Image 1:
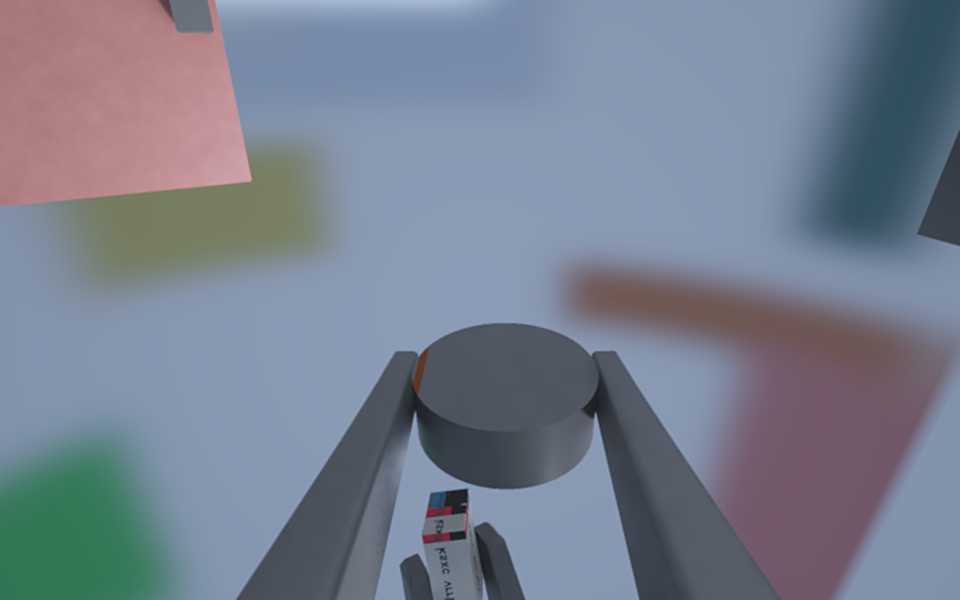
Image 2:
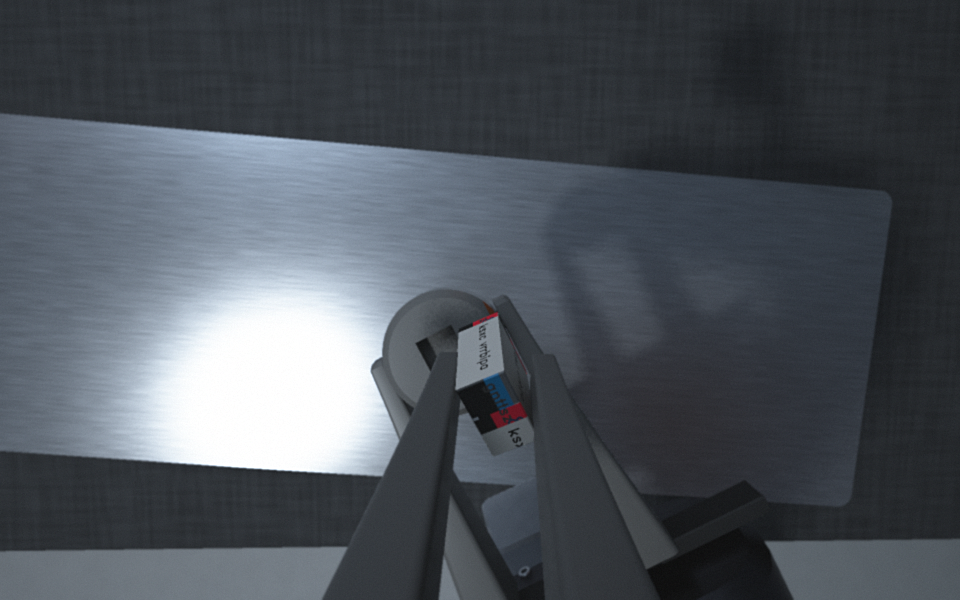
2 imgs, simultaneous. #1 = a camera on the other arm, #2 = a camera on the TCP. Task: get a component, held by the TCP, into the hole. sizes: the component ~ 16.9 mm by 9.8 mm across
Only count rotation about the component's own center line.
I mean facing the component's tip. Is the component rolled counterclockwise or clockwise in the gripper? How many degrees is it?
clockwise, 25°

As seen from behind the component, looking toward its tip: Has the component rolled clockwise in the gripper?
no
